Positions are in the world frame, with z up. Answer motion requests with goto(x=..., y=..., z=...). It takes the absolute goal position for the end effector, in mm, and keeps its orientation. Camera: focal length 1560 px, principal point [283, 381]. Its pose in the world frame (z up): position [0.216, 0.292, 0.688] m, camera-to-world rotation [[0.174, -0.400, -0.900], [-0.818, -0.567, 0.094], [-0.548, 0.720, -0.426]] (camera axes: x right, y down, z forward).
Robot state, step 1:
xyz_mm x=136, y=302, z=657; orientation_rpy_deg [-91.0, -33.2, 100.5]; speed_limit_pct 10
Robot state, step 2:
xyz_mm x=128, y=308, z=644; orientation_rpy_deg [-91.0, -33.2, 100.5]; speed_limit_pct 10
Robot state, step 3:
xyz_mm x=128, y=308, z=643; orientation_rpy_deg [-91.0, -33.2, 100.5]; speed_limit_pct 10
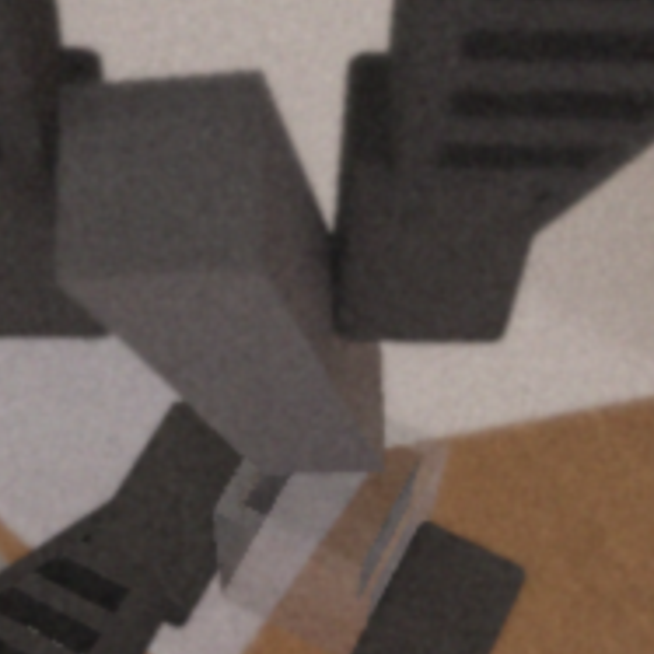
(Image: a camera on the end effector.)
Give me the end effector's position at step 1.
x=136, y=302, z=657
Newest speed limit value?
10%
